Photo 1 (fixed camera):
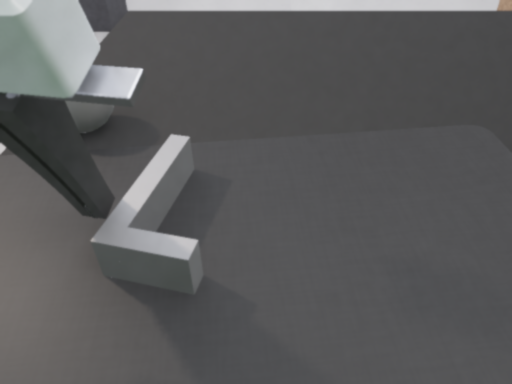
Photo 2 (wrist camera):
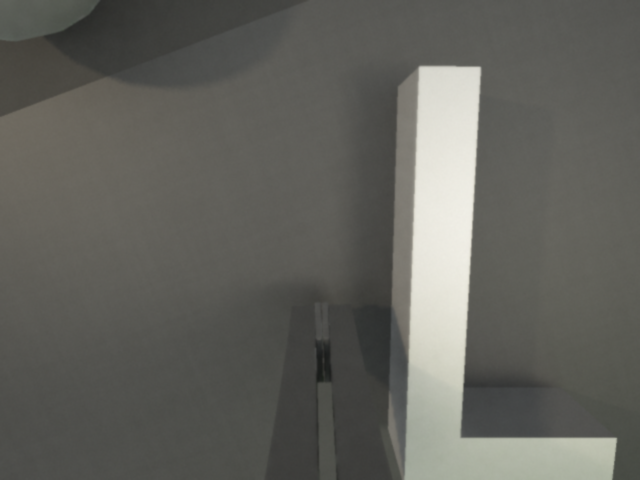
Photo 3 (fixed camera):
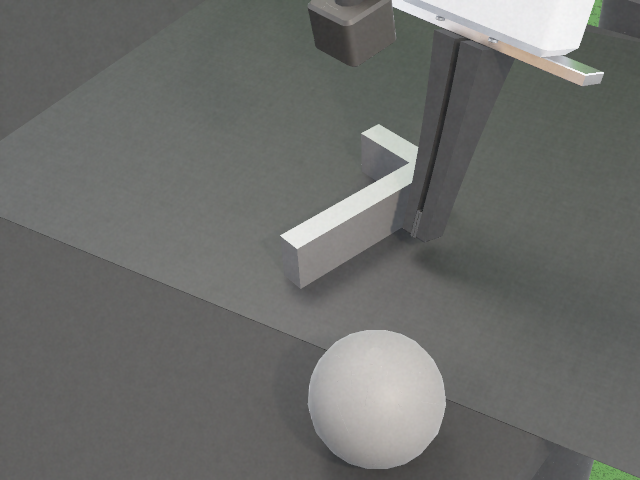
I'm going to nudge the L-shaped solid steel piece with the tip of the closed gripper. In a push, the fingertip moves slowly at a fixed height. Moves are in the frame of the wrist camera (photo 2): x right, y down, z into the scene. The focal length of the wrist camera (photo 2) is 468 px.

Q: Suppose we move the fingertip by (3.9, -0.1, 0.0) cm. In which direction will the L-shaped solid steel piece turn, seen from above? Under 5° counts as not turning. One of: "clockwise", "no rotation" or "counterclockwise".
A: no rotation

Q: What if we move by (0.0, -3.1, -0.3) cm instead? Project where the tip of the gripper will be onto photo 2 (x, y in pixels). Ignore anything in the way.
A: (322, 220)
